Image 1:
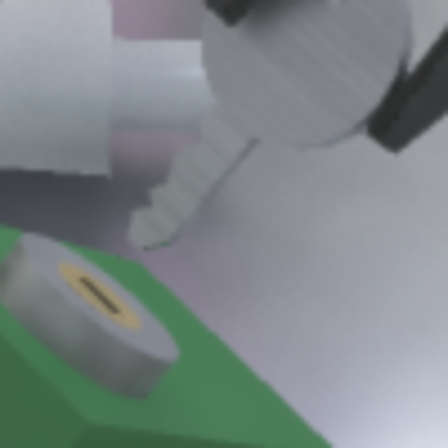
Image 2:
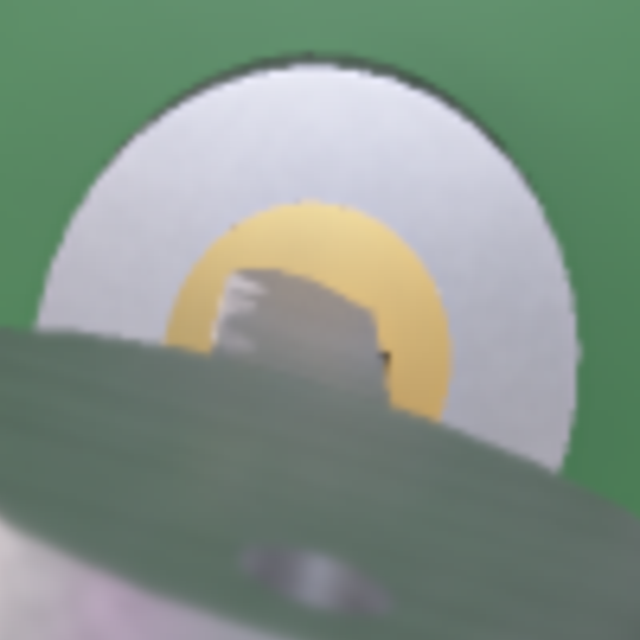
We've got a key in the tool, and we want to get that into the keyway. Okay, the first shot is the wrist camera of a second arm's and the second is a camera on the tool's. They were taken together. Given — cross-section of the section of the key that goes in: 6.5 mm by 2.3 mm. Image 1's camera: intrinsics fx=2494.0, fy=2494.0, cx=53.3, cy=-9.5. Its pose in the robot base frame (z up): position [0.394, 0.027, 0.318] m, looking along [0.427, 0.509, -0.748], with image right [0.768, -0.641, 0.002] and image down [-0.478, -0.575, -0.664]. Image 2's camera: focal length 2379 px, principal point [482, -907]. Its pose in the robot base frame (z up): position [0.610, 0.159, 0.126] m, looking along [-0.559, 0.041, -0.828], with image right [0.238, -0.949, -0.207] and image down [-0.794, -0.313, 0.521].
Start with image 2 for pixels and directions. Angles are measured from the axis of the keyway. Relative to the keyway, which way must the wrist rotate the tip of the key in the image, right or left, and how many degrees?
Right, 1.9 degrees
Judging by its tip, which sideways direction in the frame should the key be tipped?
Right
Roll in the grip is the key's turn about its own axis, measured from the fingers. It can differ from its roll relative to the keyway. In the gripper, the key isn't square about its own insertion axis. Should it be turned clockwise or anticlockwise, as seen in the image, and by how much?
anticlockwise, 19.6°
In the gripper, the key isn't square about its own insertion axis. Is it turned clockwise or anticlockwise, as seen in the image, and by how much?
clockwise, 19.6°
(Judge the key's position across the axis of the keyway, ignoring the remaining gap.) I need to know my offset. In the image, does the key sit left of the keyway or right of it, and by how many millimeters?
Left of it, 0.8 mm
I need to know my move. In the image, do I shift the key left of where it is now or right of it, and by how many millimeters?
Right of it, 0.8 mm
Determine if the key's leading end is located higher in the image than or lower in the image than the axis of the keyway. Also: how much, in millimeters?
3.5 mm higher
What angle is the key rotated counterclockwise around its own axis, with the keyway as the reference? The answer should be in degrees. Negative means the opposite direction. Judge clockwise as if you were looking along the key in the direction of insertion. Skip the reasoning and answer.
2.8
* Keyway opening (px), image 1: [99, 296]
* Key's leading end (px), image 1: [136, 244]
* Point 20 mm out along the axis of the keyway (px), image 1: [201, 165]
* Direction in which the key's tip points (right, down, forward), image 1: [-0.62, 0.77, 0.16]
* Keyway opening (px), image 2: [306, 359]
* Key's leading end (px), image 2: [286, 304]
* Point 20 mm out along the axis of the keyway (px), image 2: [296, 487]
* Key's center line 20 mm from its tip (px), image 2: [290, 437]
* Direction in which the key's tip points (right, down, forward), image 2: [-0.09, 0.27, 0.96]
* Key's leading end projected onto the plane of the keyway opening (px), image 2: [290, 272]
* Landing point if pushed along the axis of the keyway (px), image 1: [101, 289]
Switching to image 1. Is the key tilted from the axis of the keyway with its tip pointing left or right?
Left
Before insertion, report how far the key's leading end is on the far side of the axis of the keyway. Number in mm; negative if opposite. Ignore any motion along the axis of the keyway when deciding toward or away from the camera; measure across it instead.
3.5
